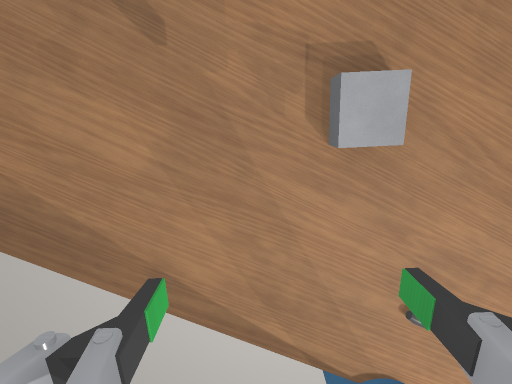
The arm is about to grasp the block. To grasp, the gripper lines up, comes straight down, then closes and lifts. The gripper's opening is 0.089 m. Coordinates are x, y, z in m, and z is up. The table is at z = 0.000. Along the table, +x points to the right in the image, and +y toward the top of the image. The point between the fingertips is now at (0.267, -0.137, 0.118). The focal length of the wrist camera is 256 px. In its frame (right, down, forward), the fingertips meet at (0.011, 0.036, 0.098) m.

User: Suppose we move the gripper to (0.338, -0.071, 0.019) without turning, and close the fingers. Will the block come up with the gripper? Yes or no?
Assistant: Yes
